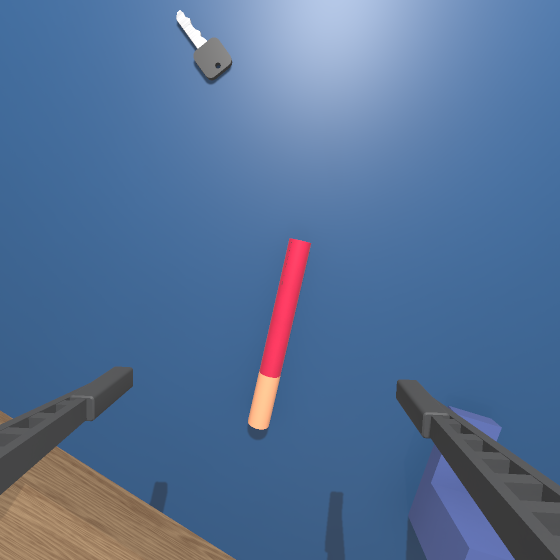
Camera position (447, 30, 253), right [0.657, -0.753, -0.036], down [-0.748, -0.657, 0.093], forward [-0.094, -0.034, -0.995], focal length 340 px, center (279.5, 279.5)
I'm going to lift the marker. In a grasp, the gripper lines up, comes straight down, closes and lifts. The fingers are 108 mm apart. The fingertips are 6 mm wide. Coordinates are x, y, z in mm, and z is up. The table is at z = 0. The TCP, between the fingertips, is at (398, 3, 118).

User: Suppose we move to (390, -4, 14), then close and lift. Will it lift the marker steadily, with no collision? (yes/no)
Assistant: no
